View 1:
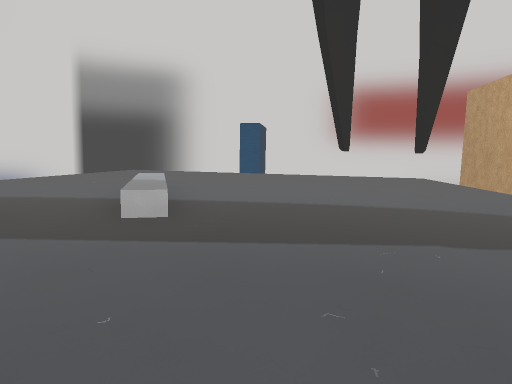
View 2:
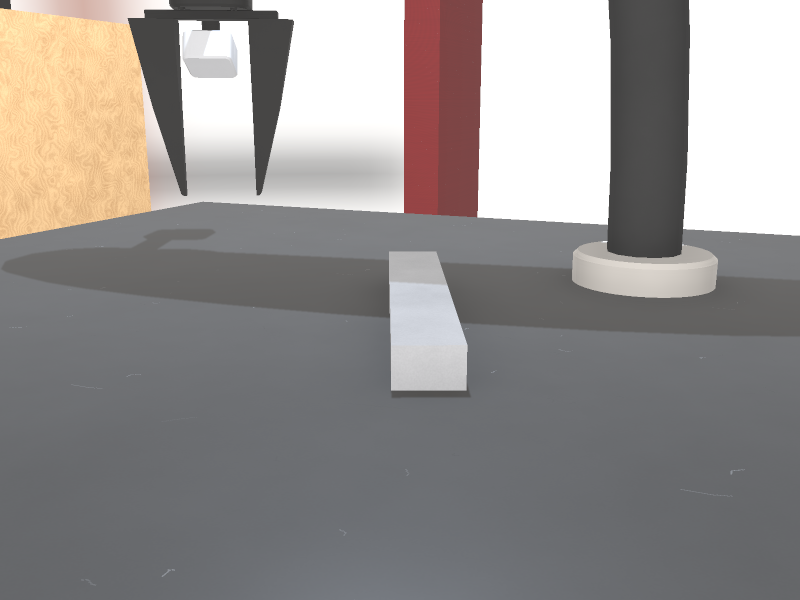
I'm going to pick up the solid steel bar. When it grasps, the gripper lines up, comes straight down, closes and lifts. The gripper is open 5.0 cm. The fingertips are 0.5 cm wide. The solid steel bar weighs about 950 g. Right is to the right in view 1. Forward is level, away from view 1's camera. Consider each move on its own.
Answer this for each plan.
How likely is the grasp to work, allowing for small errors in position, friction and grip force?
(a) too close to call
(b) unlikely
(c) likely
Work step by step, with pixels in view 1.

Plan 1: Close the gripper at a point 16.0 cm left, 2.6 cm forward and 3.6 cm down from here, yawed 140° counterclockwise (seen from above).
Open fingertips: (98, 198) and (157, 203)
Their height above the table: 1.2 cm
Way in: clear.
The fingers overlap it by 0.7 cm from their tips.
They meet a corner or a slope.
That's too steep for friction to hold.
Answer: b

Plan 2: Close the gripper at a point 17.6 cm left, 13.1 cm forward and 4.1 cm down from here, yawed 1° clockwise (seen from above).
Open fingertips: (123, 191) and (177, 190)
Their height above the table: 0.7 cm
Way in: clear.
The fingers overlap it by 1.2 cm from their tips.
Width at the pads: 3.0 cm
Once gripped, the pads press on it head-on.
Weight: about 950 g
Center of mass: (149, 188), 0.1 cm horizontally from the middle of where it's gripped
The pads can hold that.
Answer: c
